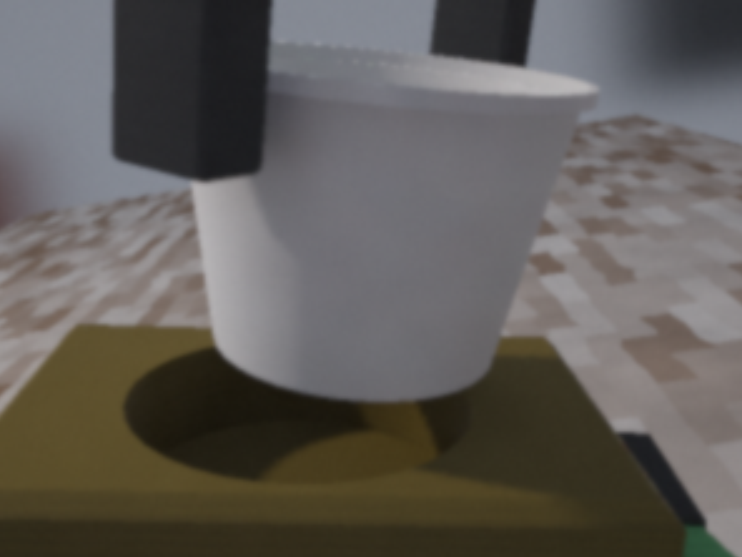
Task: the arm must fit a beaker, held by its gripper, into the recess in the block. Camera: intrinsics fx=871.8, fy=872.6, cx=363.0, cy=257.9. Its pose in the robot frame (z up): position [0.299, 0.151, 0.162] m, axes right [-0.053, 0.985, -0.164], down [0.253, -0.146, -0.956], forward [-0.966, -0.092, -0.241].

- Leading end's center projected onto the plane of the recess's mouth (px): (351, 394)
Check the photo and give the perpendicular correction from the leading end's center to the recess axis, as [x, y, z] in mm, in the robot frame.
[2.0, -6.6, 1.4]
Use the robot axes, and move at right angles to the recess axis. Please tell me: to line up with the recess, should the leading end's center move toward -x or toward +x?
+x
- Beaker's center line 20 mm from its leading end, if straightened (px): (360, 193)
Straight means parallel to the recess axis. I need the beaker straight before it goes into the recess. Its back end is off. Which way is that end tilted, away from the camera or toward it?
Toward the camera.
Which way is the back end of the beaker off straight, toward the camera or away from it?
Toward the camera, by 2.2°.
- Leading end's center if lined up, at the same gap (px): (302, 340)
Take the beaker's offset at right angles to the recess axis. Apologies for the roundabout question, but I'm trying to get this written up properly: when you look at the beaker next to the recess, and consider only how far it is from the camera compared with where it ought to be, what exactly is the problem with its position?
It's too far from the camera
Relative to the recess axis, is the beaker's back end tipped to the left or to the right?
Right
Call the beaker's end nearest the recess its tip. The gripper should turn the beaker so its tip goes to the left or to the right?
So the tip goes to the right.
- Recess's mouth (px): (300, 397)
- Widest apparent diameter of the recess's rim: 349 px
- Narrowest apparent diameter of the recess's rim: 145 px
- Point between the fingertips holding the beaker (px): (359, 141)
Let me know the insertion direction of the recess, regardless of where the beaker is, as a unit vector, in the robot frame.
[0.00, -0.21, -0.98]
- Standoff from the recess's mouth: 8 mm
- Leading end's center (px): (353, 338)
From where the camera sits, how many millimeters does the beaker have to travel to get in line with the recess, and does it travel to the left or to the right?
7 mm, to the left
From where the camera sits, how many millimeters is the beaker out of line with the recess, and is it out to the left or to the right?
7 mm, to the right
